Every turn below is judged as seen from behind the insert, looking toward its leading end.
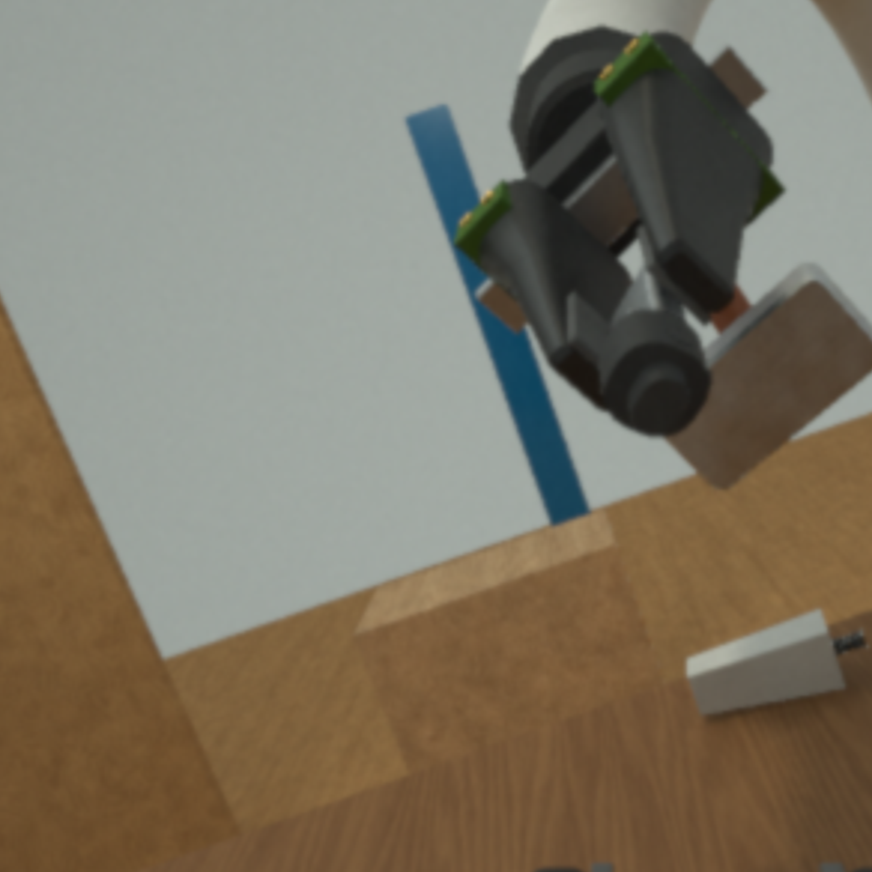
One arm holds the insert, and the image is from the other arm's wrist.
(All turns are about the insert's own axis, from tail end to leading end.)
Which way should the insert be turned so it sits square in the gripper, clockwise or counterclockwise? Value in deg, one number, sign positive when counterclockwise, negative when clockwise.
17
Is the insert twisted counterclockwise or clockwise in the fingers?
clockwise
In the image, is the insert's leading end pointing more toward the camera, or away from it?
toward
